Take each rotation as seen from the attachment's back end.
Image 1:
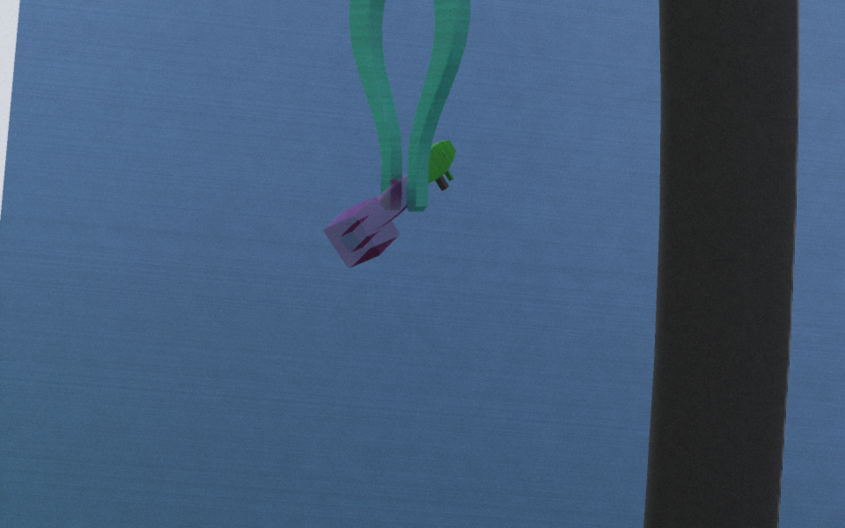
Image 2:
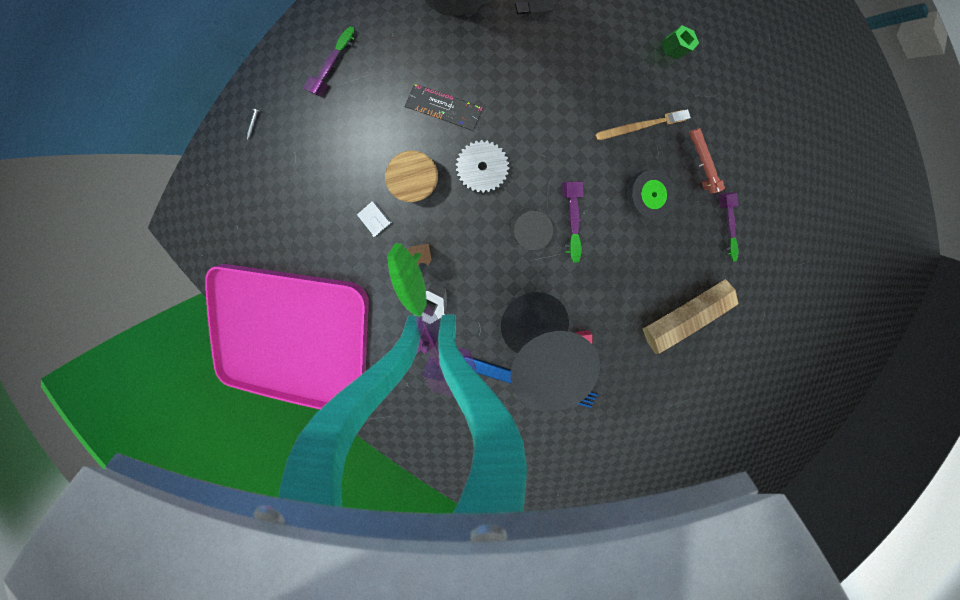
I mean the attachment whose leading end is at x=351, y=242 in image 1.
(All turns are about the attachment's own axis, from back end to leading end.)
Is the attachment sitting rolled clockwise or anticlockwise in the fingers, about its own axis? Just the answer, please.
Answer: Clockwise

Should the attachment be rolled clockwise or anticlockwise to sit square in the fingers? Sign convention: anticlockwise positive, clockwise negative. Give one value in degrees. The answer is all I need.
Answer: 19

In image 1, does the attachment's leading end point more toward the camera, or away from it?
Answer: Toward
